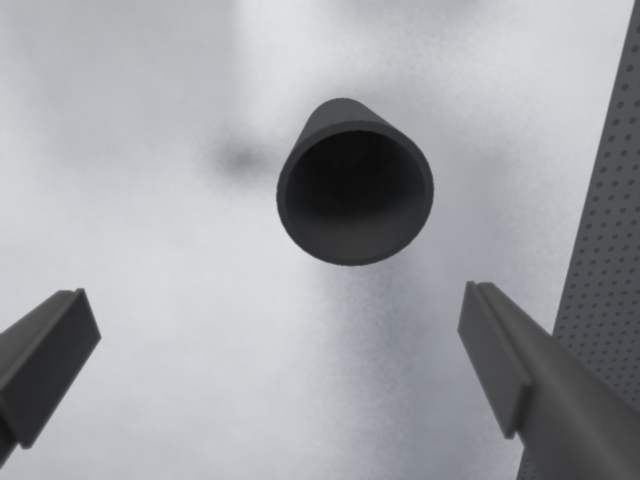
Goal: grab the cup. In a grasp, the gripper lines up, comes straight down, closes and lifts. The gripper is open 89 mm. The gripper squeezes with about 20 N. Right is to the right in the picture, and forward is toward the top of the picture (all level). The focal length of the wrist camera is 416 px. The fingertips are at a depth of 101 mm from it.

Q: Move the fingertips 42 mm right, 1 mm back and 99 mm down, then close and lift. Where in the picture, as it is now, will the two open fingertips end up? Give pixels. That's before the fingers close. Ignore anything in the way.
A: [288, 173] and [484, 169]

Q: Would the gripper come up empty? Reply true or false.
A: true
